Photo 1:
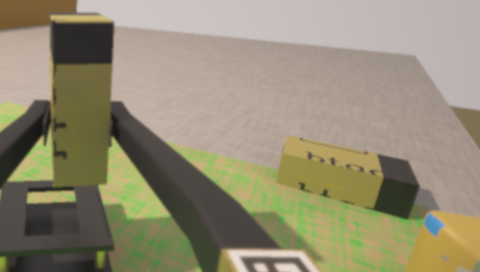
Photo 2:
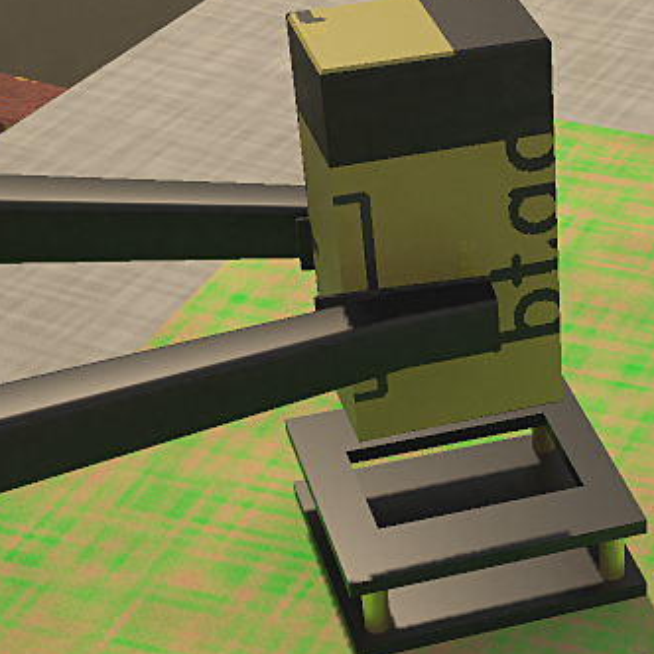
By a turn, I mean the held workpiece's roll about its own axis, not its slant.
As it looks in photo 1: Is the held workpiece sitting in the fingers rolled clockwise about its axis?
no

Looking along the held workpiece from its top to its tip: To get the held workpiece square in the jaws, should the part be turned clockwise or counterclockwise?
clockwise

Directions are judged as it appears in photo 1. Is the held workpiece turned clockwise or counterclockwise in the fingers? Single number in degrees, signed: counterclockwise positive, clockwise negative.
6

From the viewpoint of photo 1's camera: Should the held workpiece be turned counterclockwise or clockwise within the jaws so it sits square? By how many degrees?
clockwise, 6 deg
